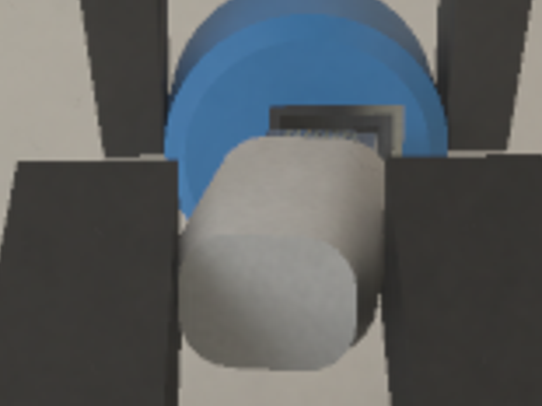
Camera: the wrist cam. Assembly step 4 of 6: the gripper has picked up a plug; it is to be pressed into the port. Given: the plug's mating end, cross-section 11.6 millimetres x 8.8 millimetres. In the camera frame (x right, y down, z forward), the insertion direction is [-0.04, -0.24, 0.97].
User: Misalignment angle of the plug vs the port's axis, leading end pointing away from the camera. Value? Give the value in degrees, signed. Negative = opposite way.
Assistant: 8
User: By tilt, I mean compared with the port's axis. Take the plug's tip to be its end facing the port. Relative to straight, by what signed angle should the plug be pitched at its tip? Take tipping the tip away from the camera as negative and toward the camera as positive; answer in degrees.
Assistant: +8°
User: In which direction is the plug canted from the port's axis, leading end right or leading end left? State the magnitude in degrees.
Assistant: right, 8°
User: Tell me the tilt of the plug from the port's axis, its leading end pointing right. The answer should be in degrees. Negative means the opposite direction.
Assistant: 8
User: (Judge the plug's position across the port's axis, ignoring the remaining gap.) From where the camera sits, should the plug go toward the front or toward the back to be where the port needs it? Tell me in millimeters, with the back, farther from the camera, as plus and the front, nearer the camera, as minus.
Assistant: +1.0 mm
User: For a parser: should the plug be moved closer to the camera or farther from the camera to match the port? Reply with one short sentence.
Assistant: It should be moved farther from the camera.
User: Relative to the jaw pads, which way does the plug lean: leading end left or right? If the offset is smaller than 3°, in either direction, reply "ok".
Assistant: right
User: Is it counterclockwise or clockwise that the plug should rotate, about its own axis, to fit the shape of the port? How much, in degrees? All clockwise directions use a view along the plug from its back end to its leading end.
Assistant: 0°
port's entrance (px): [336, 146]
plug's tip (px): [322, 160]
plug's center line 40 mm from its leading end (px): [270, 294]
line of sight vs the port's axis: 22°
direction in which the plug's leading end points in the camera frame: [0.11, -0.12, 0.99]
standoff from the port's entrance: 5.9 mm
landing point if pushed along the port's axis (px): [320, 139]
